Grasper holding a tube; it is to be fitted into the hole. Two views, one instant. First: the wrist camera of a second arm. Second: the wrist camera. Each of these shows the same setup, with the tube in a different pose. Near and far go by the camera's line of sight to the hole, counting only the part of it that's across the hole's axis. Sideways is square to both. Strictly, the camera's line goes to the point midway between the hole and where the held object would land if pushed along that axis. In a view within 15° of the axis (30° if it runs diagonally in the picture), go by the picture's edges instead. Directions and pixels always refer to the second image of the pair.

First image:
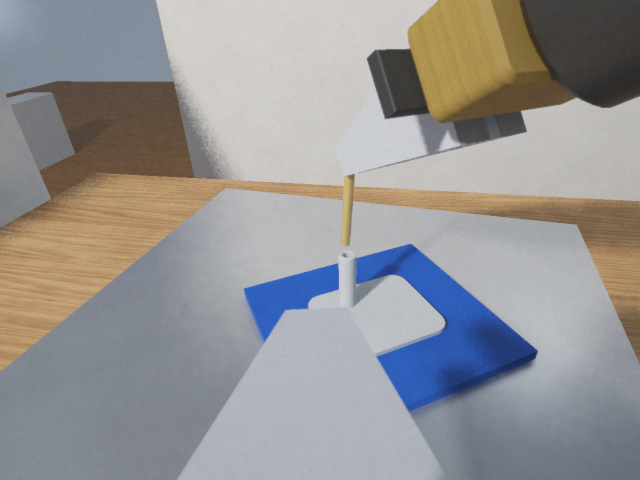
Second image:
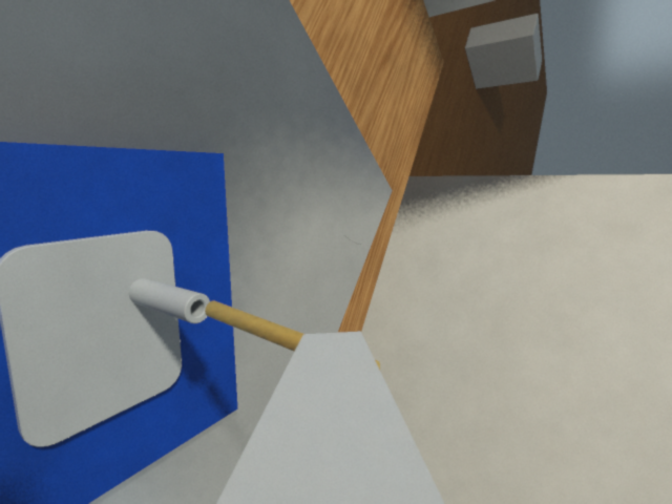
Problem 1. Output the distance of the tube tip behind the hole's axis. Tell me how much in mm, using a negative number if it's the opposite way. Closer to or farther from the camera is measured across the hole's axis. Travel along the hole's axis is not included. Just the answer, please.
-1.1
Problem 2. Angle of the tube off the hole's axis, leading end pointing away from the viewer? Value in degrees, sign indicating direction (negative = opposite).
-2.5
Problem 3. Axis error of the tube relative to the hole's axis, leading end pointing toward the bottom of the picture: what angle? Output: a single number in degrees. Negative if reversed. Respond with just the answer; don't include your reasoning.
-3.0
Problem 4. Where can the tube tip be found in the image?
(211, 308)
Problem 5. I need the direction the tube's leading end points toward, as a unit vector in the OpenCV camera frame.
[-0.82, -0.16, 0.55]
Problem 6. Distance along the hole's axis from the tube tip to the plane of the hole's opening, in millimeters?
9.0 mm

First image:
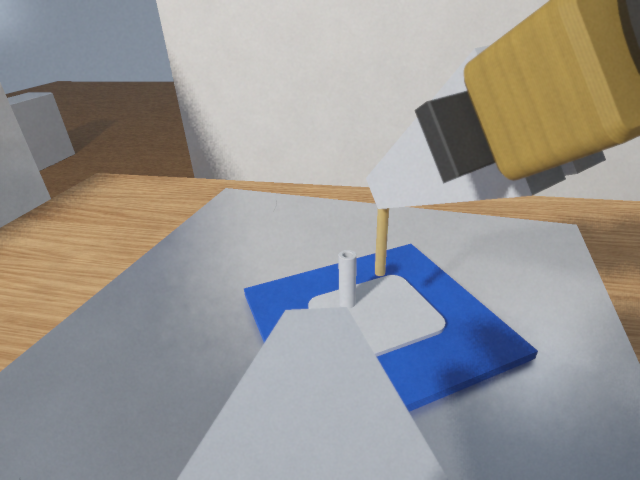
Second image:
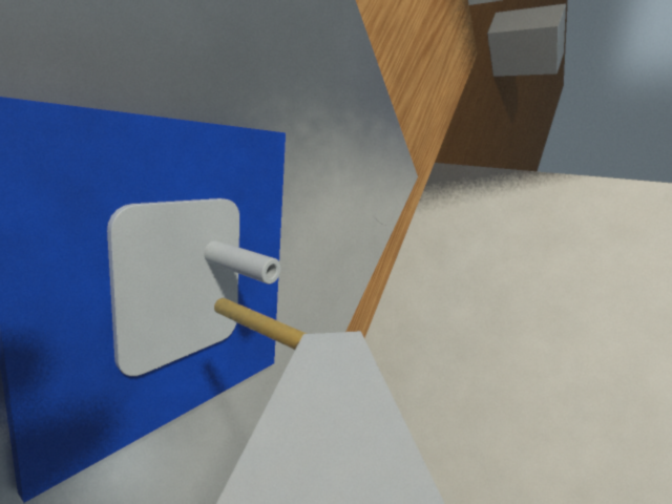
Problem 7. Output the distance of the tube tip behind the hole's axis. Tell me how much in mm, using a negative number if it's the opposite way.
-25.0
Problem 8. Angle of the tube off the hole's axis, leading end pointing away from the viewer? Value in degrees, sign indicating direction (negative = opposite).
4.0
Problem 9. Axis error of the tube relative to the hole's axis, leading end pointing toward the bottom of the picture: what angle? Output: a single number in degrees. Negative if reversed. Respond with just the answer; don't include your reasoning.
0.3
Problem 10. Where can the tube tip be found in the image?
(220, 305)
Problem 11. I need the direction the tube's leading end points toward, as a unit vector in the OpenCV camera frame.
[-0.77, -0.17, 0.61]
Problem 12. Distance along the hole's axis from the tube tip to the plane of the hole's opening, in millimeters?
3.7 mm

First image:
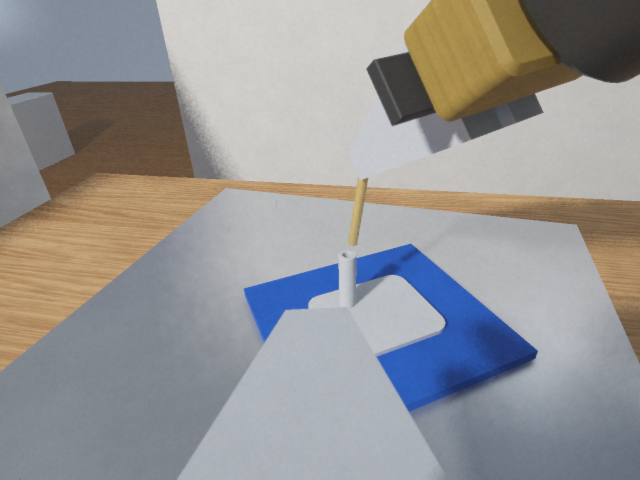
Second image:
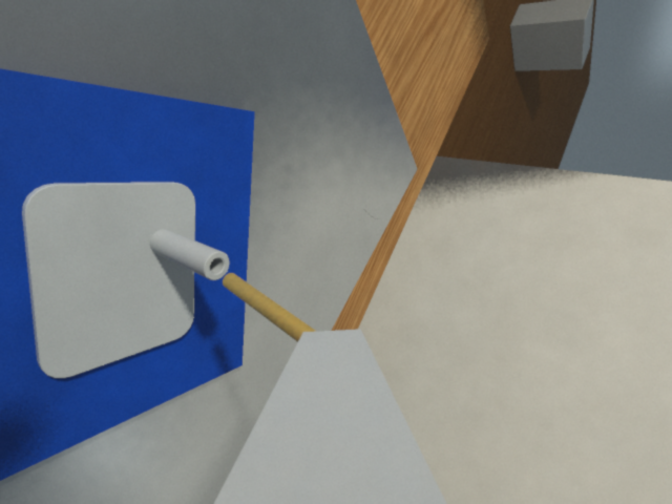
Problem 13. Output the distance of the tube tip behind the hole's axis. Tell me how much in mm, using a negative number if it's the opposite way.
2.6
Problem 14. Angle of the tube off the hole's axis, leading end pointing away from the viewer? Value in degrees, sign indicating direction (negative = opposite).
1.4
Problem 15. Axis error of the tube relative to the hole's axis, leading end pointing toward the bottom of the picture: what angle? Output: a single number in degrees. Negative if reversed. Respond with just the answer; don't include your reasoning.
-7.2
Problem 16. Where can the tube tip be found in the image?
(229, 280)
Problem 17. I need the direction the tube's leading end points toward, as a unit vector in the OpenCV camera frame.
[-0.71, -0.33, 0.62]
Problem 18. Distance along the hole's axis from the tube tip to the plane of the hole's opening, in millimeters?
7.2 mm

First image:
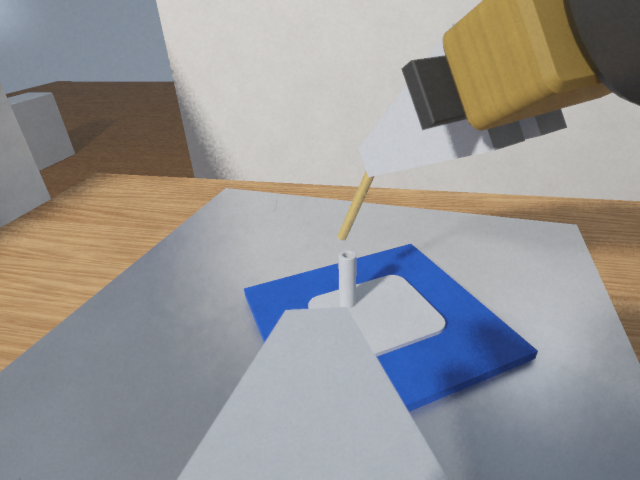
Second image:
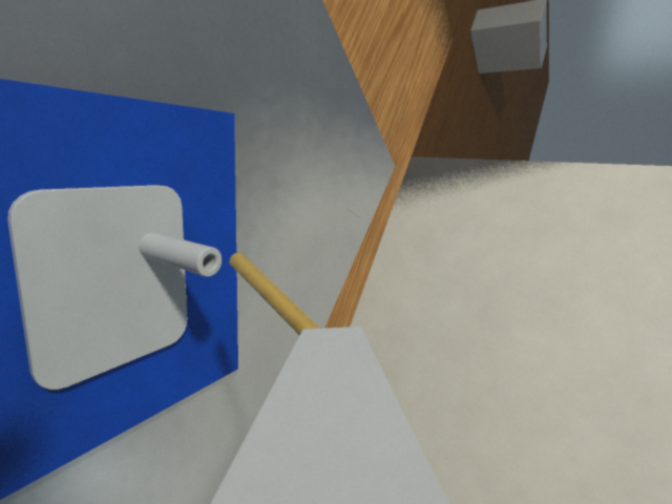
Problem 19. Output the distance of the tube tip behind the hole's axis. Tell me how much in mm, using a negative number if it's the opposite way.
1.7
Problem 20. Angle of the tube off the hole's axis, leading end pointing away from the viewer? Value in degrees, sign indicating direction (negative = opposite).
3.2
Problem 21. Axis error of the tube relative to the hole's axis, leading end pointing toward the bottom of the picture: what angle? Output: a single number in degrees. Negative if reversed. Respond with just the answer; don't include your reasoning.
-20.5
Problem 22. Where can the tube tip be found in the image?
(236, 259)
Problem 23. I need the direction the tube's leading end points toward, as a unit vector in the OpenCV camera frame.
[-0.65, -0.47, 0.60]
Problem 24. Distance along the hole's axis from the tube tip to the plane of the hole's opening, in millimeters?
12.4 mm

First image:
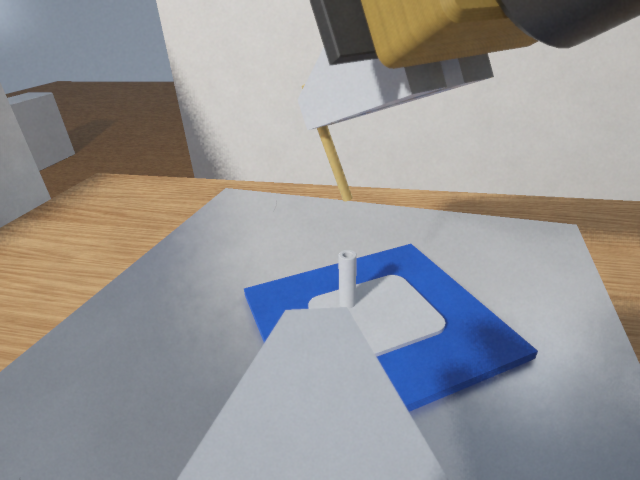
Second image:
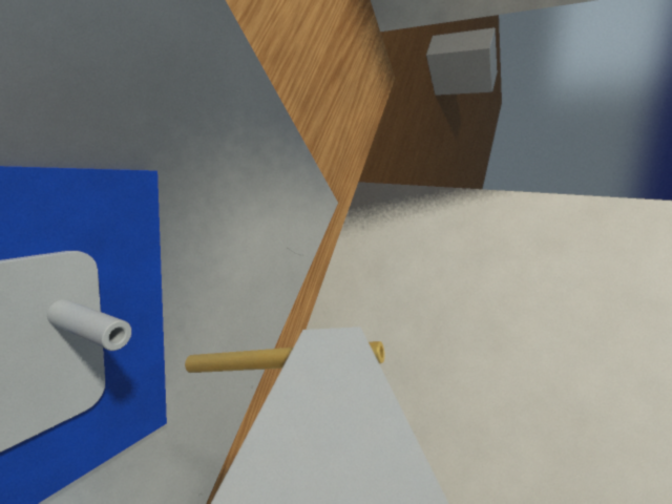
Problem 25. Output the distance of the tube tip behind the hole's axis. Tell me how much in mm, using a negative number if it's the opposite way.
3.4
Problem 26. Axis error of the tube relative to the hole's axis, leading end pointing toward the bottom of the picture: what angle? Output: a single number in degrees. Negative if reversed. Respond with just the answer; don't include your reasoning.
17.9
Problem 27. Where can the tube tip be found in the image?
(191, 363)
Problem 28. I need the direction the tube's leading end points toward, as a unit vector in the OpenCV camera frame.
[-0.91, 0.17, 0.38]
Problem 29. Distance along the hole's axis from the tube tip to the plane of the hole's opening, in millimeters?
39.8 mm
